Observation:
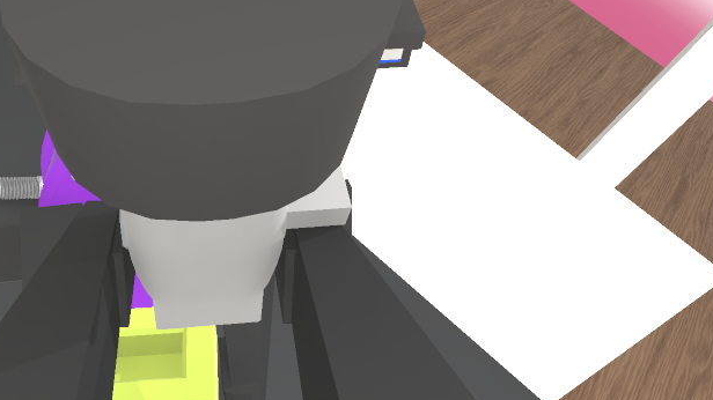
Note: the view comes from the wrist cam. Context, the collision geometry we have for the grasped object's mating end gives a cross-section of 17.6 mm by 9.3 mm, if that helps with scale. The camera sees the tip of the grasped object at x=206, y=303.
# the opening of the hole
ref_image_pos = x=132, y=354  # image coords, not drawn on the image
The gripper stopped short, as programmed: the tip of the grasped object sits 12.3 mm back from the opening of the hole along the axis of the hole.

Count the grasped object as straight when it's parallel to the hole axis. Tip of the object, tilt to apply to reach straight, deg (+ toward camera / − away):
8.9°

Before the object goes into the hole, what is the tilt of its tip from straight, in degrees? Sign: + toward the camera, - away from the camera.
-8.9°

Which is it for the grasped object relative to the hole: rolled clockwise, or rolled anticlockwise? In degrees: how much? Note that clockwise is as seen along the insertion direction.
3.9° anticlockwise

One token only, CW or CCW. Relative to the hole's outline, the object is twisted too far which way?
CCW

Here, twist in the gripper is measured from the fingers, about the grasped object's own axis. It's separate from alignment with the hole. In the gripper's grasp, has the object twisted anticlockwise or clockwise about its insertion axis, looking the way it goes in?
Anticlockwise

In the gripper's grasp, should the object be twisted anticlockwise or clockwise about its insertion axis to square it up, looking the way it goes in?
Clockwise

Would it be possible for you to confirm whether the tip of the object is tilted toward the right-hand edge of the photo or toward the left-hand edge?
It is tilted toward the left-hand edge.

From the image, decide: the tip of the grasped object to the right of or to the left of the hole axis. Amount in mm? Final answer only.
14.8 mm right

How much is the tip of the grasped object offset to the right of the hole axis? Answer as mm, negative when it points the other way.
14.8

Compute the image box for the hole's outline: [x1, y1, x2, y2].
[80, 329, 182, 380]

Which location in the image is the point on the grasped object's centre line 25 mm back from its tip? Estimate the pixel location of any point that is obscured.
x=204, y=214

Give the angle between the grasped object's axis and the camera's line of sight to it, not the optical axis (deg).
31.2

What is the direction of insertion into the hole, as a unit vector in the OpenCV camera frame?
[0.09, 0.72, 0.69]

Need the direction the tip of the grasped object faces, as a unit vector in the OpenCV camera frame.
[0.00, 0.61, 0.79]

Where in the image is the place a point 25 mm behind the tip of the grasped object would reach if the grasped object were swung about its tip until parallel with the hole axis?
x=190, y=197

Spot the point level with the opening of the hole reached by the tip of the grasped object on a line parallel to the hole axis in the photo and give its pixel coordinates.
x=212, y=345
